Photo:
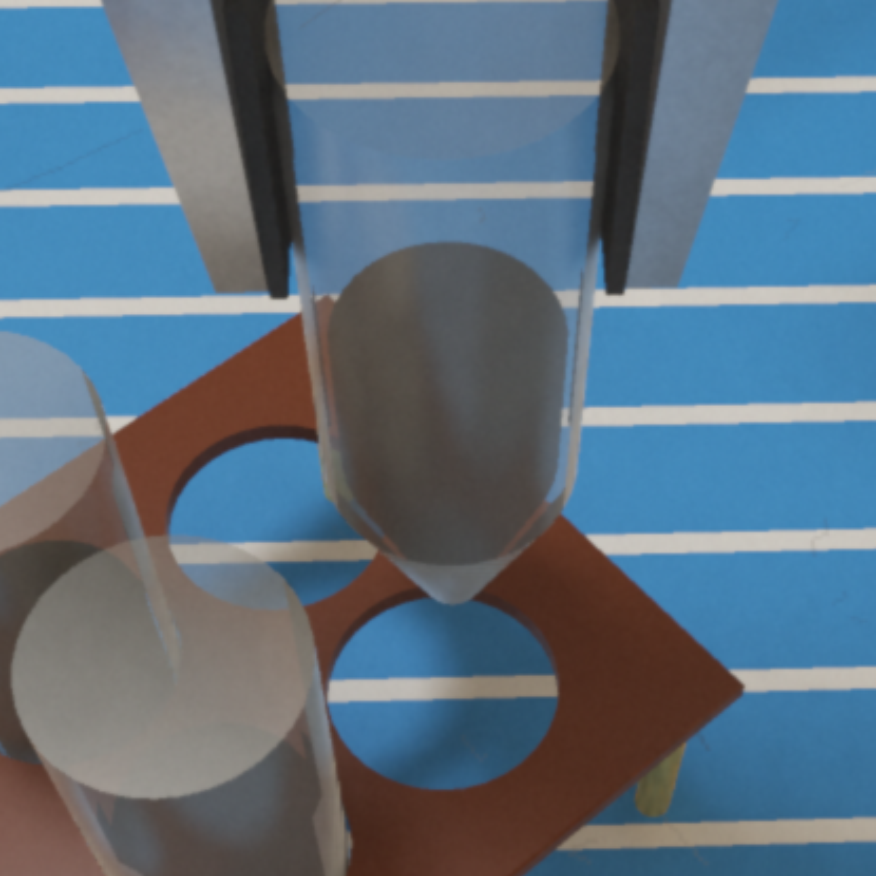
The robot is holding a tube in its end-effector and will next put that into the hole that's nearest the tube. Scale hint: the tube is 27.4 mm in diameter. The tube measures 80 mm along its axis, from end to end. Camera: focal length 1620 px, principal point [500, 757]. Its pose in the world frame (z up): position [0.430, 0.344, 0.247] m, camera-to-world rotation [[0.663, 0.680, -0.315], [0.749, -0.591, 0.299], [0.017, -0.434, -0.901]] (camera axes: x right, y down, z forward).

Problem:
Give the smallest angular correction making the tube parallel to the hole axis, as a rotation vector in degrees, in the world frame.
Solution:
[0, 0, 0]
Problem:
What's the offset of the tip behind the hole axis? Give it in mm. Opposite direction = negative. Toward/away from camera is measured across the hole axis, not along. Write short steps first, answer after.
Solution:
Tip at [452, 580], hole at [442, 684]
Gap along the axis ≈ 5.6 mm
Pushed straight in, it lands at [453, 604]
Its miss has a component of 79.5 px away from the viewer
Scale that way ≈ 7.09 px/mm
Offset = 79.5 / 7.09 = 11.2 mm
Answer: 11.2
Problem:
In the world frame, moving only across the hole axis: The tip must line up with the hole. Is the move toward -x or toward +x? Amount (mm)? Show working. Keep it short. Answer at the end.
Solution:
Move to the right ≈ -1.5 mm, along [0.64, 0.77, 0.00]
Move away from the viewer ≈ -11.2 mm, along [-0.77, 0.64, 0.00]
x: -1.5 × 0.64 + -11.2 × -0.77 = 7.7 mm
Answer: +x, 7.7 mm
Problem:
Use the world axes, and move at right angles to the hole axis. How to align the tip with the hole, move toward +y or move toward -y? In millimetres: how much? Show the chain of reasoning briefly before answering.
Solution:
Move to the right ≈ -1.5 mm, along [0.64, 0.77, 0.00]
Move away from the viewer ≈ -11.2 mm, along [-0.77, 0.64, 0.00]
y: -1.5 × 0.77 + -11.2 × 0.64 = -8.3 mm
Answer: -y, 8.3 mm
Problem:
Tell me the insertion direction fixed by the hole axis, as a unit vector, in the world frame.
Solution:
[0.00, 0.00, -1.00]
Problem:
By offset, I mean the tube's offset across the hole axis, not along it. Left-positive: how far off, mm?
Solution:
-1.5 mm
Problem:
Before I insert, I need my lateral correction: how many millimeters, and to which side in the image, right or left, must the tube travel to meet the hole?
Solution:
1.5 mm, left
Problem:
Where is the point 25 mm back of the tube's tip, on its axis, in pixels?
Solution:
[450, 455]
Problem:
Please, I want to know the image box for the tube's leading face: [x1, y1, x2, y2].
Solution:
[424, 556, 480, 604]
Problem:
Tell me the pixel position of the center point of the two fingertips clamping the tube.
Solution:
[446, 223]
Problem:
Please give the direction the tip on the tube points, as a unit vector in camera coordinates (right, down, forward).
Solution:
[-0.02, 0.43, 0.90]
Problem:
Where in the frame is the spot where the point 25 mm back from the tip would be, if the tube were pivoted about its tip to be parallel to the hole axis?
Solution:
[450, 455]
